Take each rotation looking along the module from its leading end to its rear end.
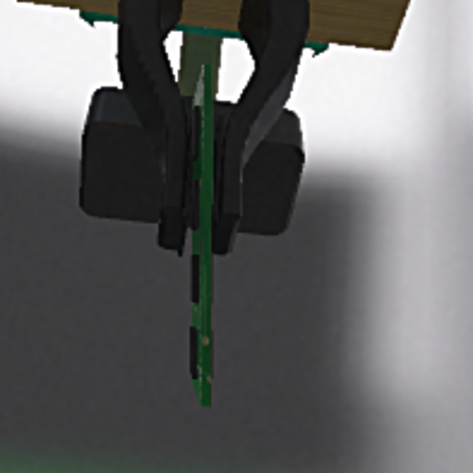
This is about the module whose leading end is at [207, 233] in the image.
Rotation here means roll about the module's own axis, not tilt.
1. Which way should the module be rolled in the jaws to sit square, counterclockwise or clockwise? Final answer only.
clockwise

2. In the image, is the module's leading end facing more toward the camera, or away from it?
toward

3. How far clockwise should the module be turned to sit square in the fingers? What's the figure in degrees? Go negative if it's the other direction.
5.7
